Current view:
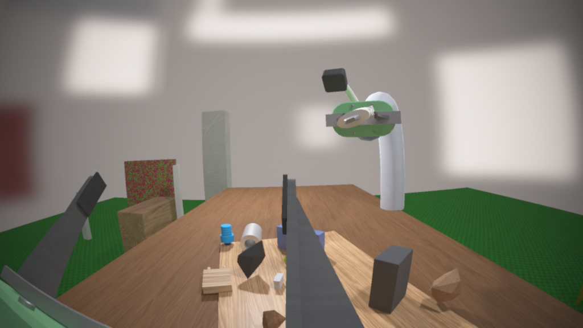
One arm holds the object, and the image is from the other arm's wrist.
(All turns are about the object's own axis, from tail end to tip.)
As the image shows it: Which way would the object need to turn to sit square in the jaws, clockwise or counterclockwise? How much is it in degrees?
clockwise, 18 degrees
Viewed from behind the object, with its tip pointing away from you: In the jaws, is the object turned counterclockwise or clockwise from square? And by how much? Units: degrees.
clockwise, 18 degrees
